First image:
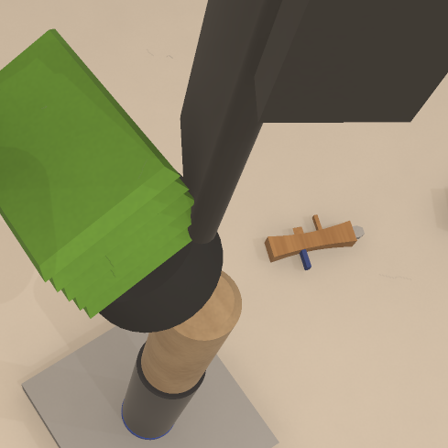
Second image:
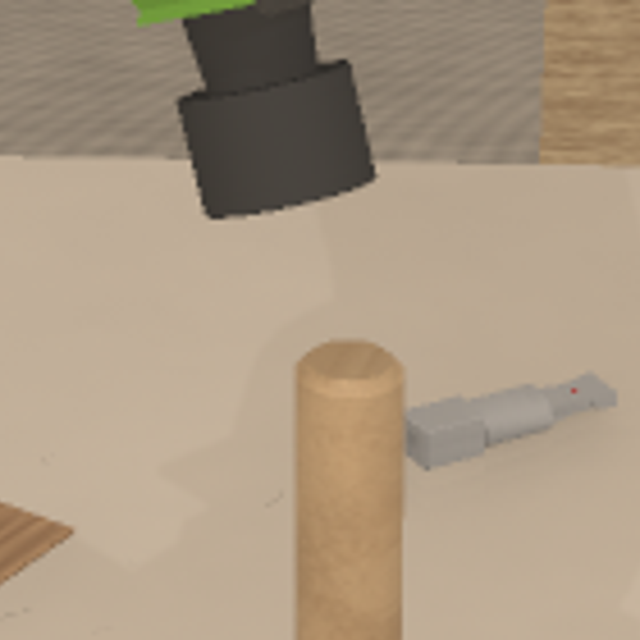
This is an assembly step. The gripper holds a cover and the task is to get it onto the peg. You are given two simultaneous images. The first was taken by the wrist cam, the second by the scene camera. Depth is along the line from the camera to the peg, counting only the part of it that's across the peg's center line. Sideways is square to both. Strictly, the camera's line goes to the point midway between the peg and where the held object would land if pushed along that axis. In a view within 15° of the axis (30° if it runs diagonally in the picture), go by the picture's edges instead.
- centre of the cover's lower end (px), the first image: [152, 264]
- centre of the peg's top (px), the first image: [203, 298]
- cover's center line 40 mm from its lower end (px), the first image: [68, 168]
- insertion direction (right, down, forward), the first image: [0.02, 0.34, 0.94]
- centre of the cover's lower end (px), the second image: [291, 197]
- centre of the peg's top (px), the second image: [349, 359]
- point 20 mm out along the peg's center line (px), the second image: [350, 242]
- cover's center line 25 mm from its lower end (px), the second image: [251, 33]
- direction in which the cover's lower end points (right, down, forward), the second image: [0.20, 0.92, 0.35]
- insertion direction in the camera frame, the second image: [-0.06, 0.78, 0.62]
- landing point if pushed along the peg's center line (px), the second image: [291, 330]
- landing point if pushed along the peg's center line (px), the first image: [142, 301]
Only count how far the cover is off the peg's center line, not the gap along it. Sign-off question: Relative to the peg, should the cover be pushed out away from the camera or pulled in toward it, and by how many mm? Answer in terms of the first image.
Out away from the camera, 5 mm
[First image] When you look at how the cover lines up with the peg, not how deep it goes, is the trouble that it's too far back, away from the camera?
No
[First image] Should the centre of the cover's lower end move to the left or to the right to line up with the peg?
right
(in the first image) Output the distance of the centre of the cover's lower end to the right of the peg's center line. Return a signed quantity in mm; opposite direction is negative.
-12
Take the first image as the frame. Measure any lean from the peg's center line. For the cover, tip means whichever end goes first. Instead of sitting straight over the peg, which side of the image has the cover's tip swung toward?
Right
